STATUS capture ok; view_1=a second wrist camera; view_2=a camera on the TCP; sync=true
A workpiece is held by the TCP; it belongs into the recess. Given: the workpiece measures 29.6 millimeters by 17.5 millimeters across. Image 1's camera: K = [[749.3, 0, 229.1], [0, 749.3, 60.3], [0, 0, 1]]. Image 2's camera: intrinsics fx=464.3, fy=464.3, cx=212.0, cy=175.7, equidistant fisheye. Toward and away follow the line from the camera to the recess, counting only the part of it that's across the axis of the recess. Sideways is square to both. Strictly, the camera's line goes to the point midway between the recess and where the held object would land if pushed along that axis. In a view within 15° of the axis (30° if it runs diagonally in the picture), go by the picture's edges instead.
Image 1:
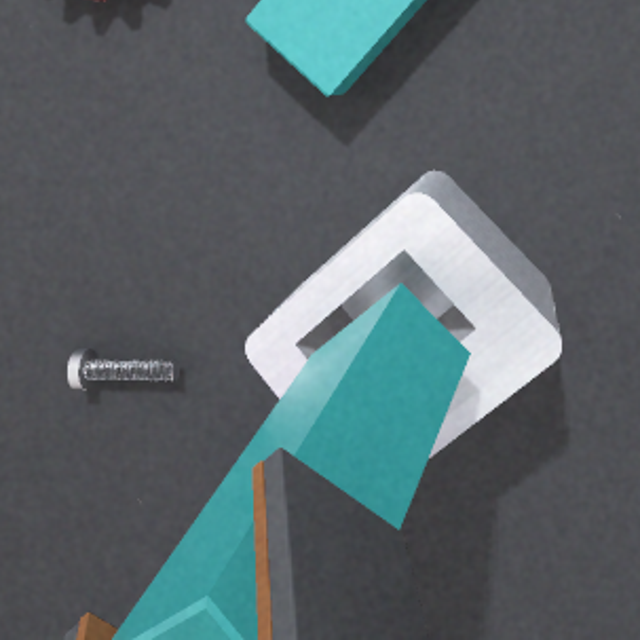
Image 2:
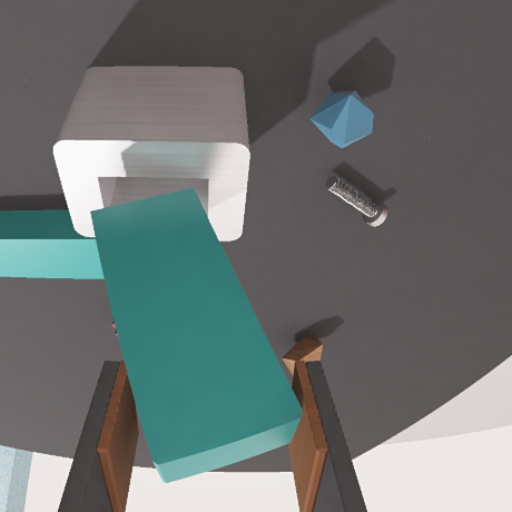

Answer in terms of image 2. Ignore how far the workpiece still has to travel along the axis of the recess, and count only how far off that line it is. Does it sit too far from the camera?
No.

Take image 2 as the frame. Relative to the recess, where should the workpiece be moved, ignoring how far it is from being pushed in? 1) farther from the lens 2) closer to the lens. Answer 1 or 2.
1

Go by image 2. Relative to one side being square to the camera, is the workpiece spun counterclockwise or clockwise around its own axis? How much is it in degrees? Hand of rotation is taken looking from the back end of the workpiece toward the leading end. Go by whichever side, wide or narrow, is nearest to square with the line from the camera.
Clockwise, 7°

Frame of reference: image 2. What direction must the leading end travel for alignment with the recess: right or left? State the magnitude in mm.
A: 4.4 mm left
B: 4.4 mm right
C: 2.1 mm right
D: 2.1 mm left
C

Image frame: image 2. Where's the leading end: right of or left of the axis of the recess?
Left

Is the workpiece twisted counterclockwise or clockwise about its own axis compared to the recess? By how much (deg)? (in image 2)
Counterclockwise, 1°

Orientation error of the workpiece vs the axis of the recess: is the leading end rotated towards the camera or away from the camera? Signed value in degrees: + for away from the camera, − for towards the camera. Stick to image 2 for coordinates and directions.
8

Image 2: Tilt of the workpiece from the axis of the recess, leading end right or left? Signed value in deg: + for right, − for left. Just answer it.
-18

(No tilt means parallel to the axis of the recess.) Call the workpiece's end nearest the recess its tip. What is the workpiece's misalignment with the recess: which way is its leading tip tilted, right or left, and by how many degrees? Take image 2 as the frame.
Left, 18 degrees
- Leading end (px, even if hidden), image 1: x=387, y=352
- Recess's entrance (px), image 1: x=381, y=336
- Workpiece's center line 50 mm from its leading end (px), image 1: x=272, y=555
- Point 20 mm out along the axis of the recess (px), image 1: x=364, y=371
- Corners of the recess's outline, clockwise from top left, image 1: x=294, y=344, x=404, y=249, x=476, y=328, x=360, y=423
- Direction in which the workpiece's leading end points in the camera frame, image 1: [0.50, -0.26, 0.82]
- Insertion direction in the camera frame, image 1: [0.35, 0.02, 0.94]
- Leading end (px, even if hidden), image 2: x=145, y=219
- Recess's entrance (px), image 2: x=154, y=202
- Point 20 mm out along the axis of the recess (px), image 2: x=147, y=254
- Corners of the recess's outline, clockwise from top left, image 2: x=97, y=176, x=209, y=178, x=207, y=225, x=106, y=222
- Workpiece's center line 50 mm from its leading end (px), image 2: x=197, y=369
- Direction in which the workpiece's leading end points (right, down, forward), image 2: [-0.32, -0.60, 0.73]
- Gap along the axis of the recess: 8.7 mm
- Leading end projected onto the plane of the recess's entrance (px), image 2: x=148, y=198
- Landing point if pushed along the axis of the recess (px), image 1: x=393, y=337

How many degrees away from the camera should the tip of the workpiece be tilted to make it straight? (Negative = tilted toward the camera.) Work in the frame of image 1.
20°

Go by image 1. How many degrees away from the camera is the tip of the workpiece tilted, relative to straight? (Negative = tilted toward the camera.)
-20°
